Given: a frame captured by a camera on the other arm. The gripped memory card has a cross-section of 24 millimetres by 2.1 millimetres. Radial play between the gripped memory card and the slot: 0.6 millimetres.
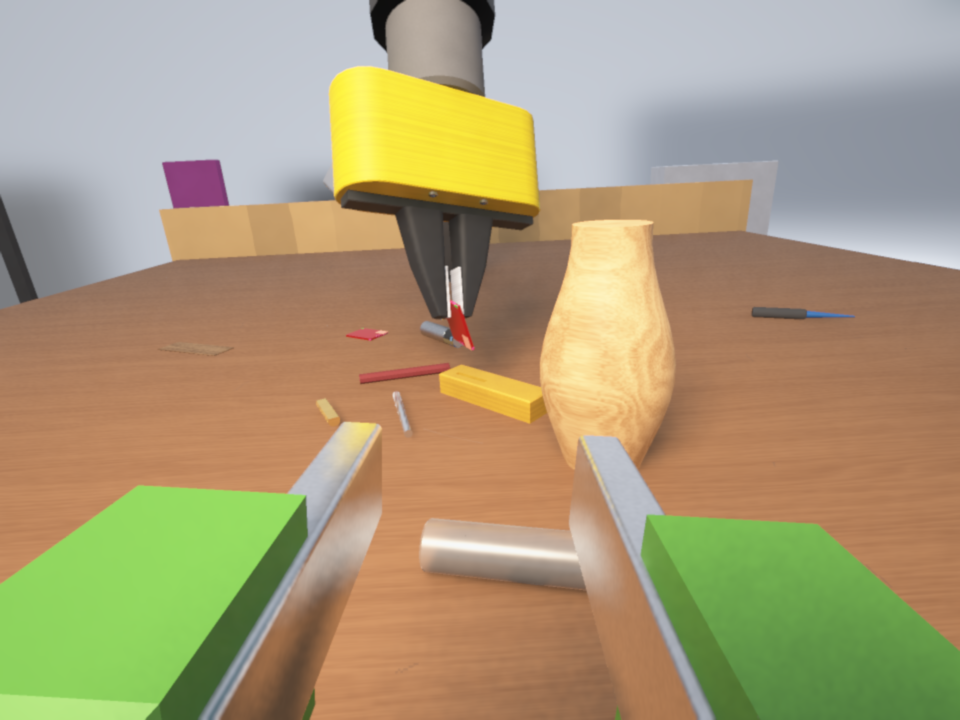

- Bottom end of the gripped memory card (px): (464, 344)
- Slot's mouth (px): (471, 377)
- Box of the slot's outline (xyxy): [455, 372, 487, 382]
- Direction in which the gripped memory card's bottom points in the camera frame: [0.26, 0.81, 0.53]
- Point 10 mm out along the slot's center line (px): (470, 362)
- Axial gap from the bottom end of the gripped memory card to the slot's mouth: 22 mm
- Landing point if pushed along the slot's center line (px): (465, 375)
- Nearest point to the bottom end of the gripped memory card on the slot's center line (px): (469, 345)
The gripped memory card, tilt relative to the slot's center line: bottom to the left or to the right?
Right
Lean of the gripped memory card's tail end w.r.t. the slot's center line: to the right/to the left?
Left
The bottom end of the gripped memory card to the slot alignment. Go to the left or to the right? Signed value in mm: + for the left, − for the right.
-3
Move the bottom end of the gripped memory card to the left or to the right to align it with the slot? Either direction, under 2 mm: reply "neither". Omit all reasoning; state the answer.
Right
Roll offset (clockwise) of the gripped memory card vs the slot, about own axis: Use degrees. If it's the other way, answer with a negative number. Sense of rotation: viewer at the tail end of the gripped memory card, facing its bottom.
18
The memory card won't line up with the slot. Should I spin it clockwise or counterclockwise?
Spin it 18° counterclockwise.
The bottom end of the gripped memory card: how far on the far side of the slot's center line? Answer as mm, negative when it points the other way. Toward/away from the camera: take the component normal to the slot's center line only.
3
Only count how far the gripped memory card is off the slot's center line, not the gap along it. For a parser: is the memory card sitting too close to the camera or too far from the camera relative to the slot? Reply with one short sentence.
It is too far from the camera.
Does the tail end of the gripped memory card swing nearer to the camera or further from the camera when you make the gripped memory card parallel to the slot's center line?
Further
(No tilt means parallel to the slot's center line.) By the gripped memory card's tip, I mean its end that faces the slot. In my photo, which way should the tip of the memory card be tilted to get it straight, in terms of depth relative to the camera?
Toward the camera
